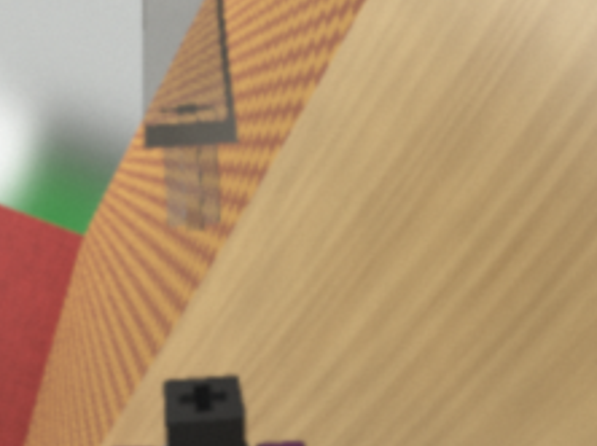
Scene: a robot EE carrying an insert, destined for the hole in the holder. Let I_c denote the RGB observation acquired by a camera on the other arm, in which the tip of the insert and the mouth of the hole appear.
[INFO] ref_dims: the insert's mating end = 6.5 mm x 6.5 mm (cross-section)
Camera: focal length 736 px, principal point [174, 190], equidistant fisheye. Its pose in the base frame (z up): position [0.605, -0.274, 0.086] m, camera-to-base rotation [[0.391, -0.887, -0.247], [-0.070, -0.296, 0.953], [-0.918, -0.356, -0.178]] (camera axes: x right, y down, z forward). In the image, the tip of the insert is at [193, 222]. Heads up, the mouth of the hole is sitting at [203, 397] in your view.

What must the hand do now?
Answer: It's lined up and straight, so guide it straight in.
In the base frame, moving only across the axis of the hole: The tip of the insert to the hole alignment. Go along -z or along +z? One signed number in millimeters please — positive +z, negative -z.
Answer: 0.0
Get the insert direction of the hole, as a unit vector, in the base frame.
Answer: [-0.89, 0.00, -0.45]
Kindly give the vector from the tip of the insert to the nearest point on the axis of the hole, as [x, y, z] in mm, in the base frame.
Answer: [0.0, 0.0, 0.0]
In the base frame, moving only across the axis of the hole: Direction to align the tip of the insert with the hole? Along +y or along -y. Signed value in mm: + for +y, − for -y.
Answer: 0.0
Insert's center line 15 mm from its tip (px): [187, 104]
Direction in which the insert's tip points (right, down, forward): [0.06, 0.95, 0.30]
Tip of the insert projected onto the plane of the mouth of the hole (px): [203, 397]
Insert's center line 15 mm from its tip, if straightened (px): [187, 104]
